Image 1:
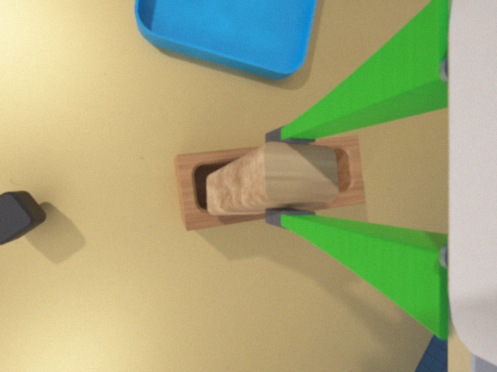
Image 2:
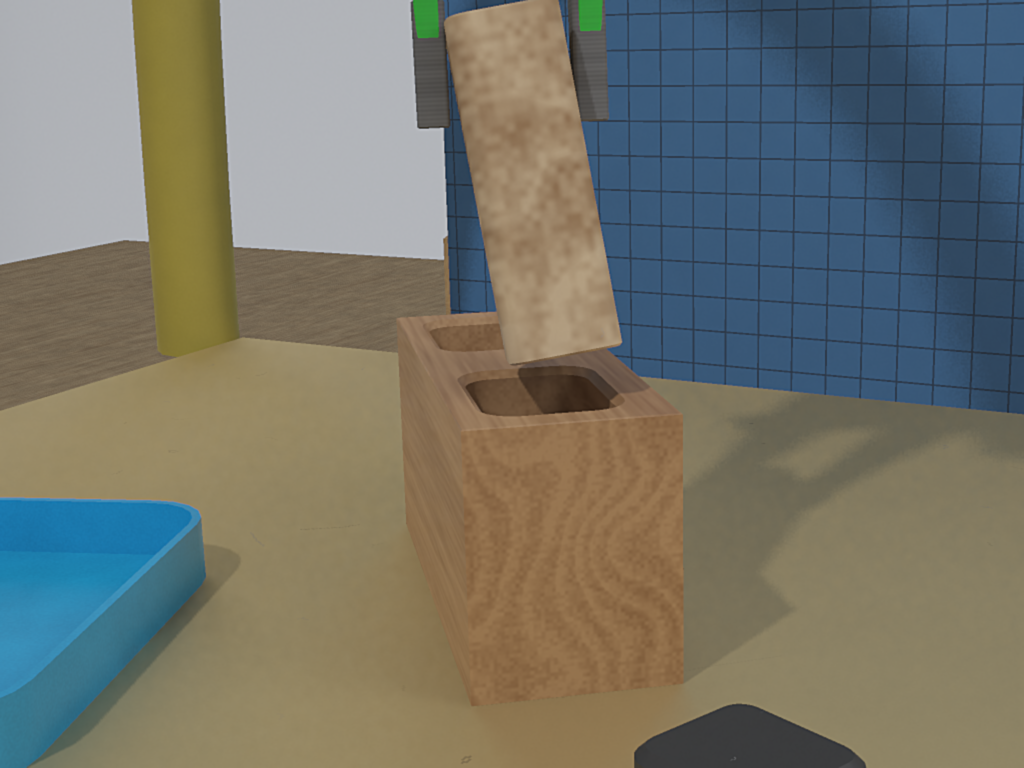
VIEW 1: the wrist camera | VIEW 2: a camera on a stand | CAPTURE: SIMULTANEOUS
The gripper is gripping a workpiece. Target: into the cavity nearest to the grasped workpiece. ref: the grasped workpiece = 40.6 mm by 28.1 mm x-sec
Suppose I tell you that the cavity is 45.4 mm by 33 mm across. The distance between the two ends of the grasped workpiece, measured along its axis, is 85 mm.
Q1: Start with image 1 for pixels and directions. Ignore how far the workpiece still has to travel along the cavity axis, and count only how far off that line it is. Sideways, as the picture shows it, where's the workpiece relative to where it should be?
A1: Too far right

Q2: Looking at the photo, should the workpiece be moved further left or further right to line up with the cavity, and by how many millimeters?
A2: Further left, 3 mm

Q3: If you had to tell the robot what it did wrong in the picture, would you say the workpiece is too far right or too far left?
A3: I'd say it's too far right.

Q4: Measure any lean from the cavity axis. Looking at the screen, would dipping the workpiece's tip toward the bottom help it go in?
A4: No

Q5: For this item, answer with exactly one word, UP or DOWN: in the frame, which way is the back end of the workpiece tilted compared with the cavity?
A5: UP

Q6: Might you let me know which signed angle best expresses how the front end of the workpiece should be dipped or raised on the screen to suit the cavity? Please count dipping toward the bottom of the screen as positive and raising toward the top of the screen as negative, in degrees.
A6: -8.6°

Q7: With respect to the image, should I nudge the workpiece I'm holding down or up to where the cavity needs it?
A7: up

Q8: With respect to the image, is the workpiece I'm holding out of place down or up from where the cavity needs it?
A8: down

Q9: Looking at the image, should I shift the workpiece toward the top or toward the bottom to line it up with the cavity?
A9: Shift it toward the top of the image.

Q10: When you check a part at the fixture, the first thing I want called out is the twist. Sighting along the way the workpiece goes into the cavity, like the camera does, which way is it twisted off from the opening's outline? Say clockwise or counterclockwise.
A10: clockwise

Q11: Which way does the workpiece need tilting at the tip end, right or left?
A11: Right

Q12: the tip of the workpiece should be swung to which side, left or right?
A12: right
